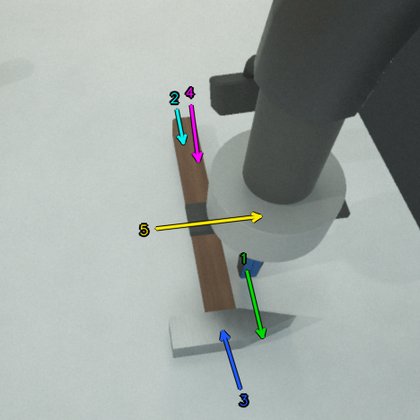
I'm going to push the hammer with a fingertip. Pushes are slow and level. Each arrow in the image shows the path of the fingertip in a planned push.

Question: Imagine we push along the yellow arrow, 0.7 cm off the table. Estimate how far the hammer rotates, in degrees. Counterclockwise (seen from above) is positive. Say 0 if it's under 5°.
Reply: -37
